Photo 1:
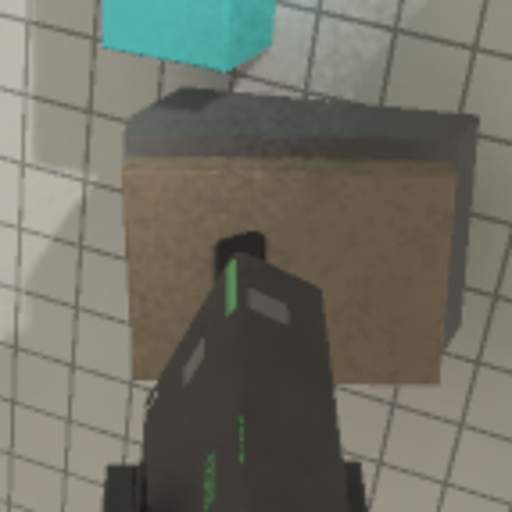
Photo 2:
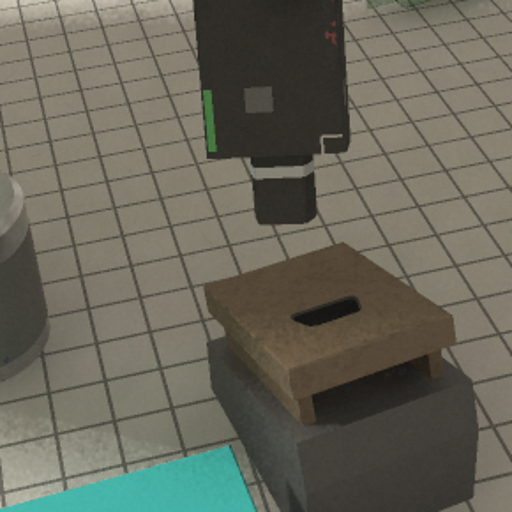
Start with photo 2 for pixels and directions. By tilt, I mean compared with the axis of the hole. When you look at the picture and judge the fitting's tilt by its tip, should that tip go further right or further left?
The tip should go further right.
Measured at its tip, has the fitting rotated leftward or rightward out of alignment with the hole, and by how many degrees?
Leftward, 6°
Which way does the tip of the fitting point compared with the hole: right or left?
Left
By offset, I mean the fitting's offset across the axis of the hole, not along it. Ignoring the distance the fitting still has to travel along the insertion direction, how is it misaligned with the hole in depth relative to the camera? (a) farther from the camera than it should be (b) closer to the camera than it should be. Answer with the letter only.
b
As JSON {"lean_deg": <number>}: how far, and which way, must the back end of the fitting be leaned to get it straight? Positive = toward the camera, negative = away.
{"lean_deg": 6}
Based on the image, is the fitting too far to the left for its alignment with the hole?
Yes
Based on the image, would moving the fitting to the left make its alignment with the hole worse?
Yes
